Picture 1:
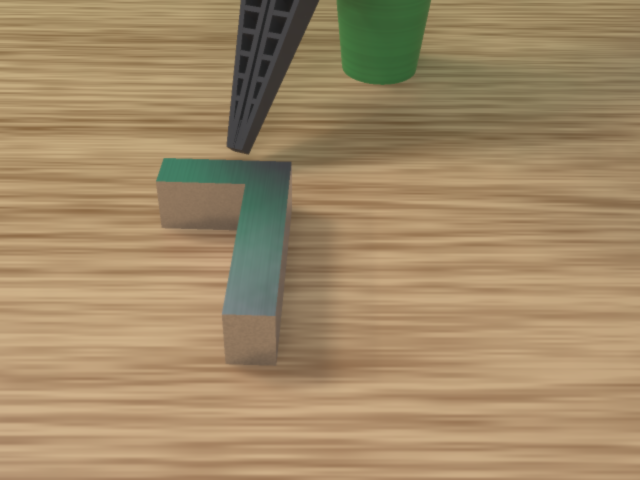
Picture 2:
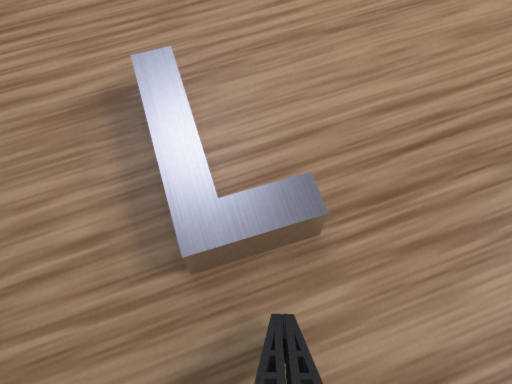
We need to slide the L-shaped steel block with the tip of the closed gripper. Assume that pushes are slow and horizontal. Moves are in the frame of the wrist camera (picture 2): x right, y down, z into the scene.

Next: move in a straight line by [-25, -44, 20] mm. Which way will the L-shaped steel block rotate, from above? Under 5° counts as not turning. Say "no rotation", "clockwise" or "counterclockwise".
no rotation

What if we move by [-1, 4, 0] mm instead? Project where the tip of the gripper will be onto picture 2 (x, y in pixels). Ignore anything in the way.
[279, 334]

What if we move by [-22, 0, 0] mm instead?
[227, 325]
